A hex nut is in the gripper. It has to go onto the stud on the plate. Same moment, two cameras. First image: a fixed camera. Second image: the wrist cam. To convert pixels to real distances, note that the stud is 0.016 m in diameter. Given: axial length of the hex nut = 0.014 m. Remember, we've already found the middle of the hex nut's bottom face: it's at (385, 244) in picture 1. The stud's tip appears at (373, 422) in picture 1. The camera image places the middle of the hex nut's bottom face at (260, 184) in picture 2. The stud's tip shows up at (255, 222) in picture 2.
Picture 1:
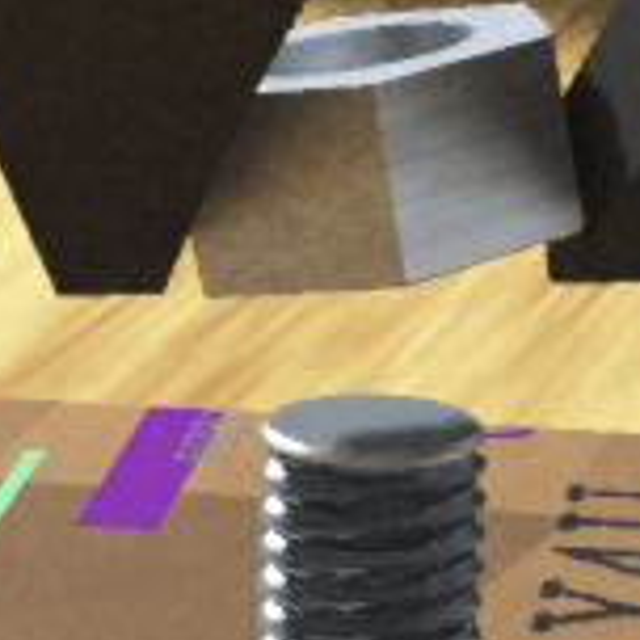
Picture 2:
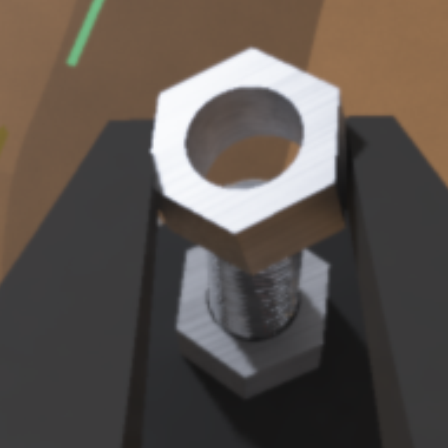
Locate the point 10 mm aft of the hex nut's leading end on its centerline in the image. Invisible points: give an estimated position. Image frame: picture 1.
(361, 101)

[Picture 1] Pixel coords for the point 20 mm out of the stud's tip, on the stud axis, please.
(379, 140)

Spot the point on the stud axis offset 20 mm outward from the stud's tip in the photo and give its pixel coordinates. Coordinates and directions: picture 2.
(256, 164)

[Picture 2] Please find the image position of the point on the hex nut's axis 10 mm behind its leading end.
(248, 149)

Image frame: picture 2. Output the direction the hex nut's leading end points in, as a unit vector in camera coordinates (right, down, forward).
[0.18, 0.54, 0.82]

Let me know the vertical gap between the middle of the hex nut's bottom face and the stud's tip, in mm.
12.6 mm

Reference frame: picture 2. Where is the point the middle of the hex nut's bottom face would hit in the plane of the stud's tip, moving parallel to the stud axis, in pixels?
(259, 219)

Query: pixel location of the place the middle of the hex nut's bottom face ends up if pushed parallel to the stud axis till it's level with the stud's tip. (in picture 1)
(381, 420)

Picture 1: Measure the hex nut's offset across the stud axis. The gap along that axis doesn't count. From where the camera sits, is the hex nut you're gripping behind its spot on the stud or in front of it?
Behind

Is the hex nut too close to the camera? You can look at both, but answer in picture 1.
No.

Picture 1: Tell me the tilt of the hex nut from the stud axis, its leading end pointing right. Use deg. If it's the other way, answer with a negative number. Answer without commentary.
10.8

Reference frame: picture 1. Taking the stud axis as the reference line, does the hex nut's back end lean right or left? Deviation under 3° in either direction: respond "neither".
Left

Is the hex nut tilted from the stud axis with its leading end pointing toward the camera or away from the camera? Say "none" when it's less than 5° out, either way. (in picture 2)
none
